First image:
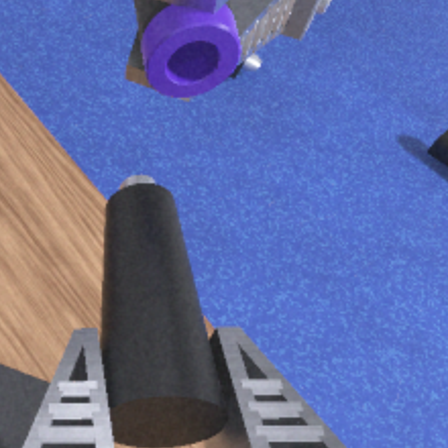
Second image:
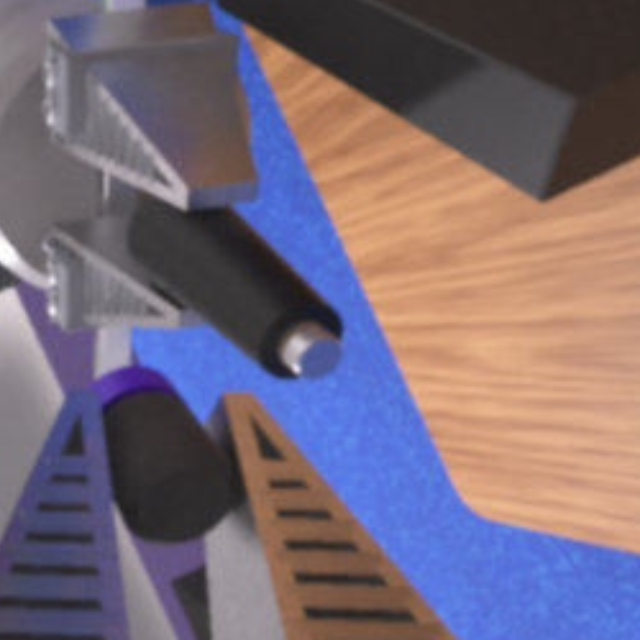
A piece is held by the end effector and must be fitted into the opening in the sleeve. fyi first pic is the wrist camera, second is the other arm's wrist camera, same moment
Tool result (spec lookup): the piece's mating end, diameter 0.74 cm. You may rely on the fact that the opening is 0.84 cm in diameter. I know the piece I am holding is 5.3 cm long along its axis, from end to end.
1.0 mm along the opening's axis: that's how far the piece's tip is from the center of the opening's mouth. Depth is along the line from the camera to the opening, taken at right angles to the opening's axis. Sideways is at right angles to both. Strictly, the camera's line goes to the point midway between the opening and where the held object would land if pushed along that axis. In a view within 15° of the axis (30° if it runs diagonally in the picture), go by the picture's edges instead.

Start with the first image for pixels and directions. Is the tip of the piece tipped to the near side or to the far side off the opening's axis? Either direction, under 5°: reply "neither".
neither
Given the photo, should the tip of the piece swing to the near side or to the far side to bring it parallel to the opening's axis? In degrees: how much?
near side, 4°
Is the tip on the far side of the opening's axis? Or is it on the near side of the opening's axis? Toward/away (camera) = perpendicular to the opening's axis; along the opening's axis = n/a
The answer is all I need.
far side
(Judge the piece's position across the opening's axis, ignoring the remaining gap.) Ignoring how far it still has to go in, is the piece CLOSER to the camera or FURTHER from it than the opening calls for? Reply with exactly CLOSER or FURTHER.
FURTHER
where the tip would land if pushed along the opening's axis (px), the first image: (137, 183)
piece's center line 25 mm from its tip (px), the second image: (241, 288)
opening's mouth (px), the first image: (192, 63)
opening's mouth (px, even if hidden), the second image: (126, 409)
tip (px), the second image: (320, 359)
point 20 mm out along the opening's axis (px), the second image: (90, 348)
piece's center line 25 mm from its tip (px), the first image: (147, 286)
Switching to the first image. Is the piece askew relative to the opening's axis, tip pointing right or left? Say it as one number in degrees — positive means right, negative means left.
1
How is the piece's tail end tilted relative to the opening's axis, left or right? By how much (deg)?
left, 1°
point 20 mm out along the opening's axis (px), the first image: (211, 154)
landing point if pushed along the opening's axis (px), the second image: (323, 362)
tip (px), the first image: (137, 187)
